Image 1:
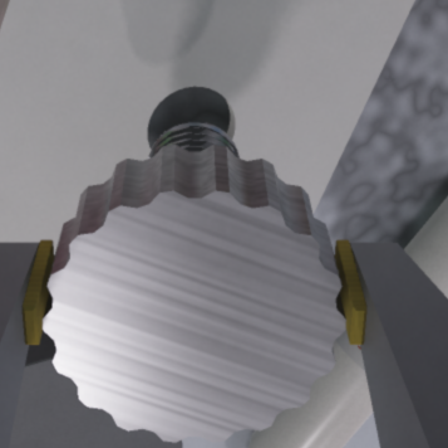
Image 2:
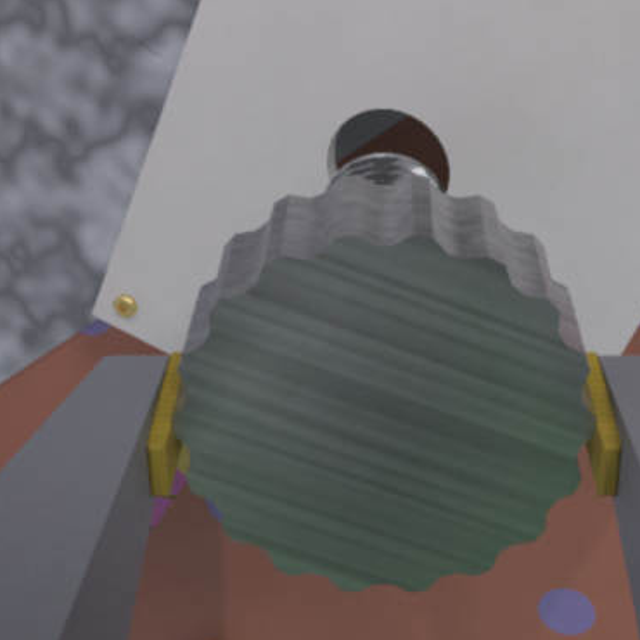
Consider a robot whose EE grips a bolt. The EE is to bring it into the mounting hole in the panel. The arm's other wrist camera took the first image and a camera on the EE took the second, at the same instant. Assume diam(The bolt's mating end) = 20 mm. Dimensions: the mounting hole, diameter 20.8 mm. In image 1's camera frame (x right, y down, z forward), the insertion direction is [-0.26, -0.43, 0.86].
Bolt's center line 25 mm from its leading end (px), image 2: [384, 284]
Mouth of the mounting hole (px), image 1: [191, 129]
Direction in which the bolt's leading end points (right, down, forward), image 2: [0.00, -0.44, 0.90]
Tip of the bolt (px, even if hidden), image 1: [194, 162]
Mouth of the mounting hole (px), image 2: [387, 169]
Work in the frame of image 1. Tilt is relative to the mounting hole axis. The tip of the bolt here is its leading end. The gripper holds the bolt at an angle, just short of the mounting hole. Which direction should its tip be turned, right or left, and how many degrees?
Left, 15 degrees
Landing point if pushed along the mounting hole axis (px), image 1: [175, 131]
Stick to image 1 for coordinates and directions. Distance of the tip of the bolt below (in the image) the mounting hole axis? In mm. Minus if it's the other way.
0.1
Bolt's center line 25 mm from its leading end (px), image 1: [194, 218]
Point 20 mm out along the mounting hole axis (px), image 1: [216, 166]
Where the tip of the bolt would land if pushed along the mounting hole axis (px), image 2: [410, 170]
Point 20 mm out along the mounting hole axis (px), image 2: [353, 217]
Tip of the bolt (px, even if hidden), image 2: [384, 210]
